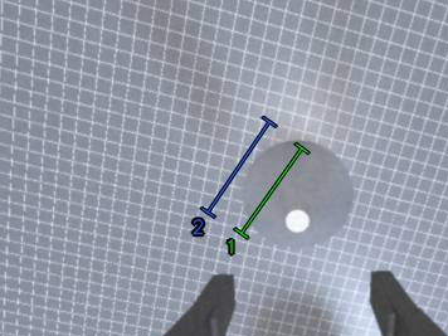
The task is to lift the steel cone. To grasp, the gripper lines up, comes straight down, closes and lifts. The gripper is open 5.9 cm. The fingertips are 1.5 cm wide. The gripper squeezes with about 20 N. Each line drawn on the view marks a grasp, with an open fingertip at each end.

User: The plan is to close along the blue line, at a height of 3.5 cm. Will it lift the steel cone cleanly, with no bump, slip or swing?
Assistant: No
